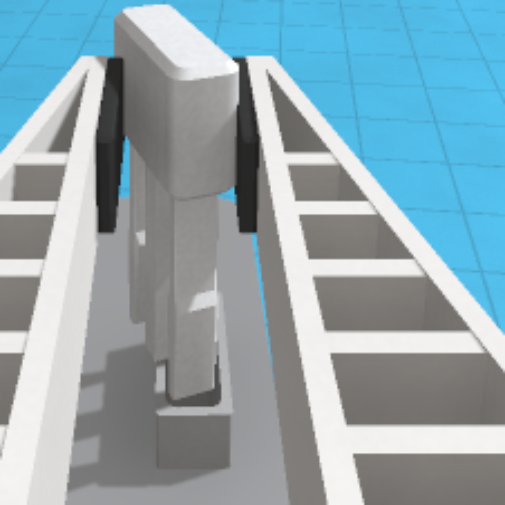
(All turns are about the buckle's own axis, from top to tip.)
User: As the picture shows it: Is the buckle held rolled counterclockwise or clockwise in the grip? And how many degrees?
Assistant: counterclockwise, 22°
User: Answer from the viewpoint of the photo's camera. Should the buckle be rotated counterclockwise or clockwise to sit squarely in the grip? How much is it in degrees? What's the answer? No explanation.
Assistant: clockwise, 22°
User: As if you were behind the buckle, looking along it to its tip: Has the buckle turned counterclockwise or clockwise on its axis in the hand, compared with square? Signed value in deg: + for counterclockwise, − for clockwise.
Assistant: 22
